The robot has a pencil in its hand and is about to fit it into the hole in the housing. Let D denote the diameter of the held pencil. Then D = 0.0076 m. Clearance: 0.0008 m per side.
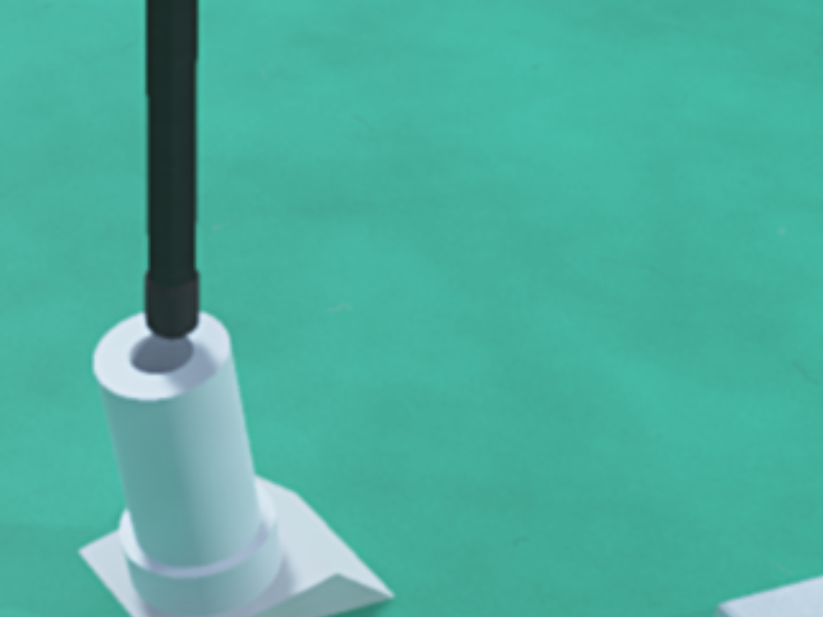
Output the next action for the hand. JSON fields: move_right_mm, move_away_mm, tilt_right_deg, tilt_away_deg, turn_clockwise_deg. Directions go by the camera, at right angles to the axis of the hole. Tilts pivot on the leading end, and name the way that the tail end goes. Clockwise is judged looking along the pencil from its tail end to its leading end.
{"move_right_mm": -2.2, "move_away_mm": -1.2, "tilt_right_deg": -9, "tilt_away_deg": 2, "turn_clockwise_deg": 0}
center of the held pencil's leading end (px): [172, 326]
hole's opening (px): [161, 352]
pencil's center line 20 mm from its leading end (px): [172, 211]
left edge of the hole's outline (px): [128, 359]
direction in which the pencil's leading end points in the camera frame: [0.06, 0.69, 0.72]
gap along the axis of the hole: 3 mm
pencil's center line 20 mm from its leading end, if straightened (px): [148, 211]
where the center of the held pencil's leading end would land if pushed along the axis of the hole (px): [175, 343]
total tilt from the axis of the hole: 9 deg
